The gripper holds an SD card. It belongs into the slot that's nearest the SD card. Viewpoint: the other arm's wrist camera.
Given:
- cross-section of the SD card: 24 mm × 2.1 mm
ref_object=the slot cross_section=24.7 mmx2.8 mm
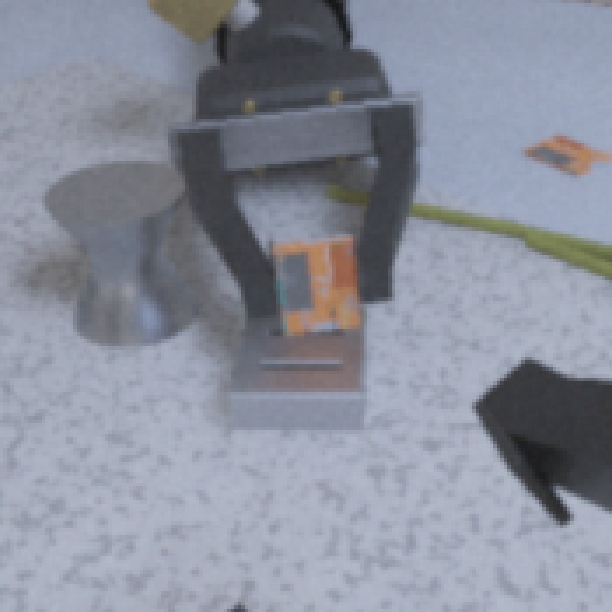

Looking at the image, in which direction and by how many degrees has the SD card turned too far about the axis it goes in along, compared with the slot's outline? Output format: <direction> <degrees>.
counterclockwise 8
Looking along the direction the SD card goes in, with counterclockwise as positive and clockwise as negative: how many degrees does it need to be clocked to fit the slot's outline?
-8°
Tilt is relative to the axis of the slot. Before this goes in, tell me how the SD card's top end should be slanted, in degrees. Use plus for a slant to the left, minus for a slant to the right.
-3°
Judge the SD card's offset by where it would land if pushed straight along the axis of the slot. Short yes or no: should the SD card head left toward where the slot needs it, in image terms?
Yes
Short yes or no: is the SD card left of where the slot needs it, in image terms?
No
